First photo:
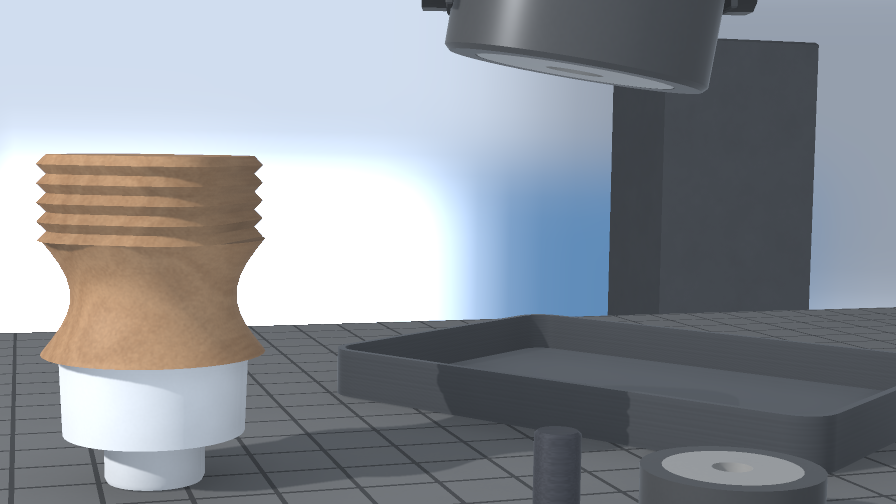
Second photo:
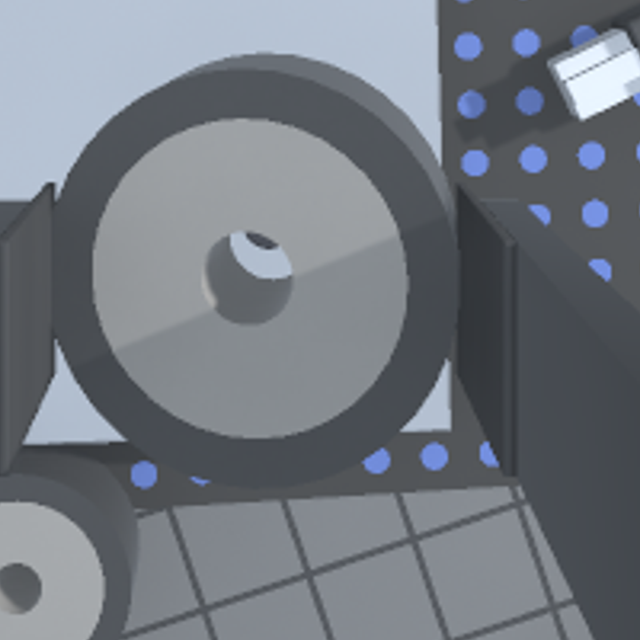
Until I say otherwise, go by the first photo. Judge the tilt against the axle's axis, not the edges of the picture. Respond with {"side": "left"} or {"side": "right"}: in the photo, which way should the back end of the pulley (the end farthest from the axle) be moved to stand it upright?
{"side": "left"}
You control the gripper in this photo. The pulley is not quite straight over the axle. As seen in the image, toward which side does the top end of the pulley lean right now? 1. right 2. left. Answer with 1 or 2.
1
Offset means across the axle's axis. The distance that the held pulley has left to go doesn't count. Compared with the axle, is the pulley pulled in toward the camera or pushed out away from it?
Pulled in
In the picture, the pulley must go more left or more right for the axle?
More left
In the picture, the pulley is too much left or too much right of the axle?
Too much right
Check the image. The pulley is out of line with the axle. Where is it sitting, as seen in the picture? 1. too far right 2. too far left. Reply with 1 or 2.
1
